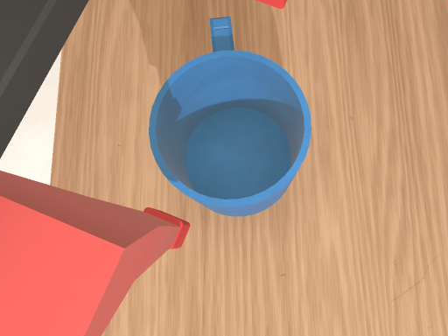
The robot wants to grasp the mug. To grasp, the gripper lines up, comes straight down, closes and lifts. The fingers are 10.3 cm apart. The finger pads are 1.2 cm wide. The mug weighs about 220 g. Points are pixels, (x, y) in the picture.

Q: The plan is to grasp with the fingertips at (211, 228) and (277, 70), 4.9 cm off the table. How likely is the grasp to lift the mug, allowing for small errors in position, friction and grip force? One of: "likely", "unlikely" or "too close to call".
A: likely
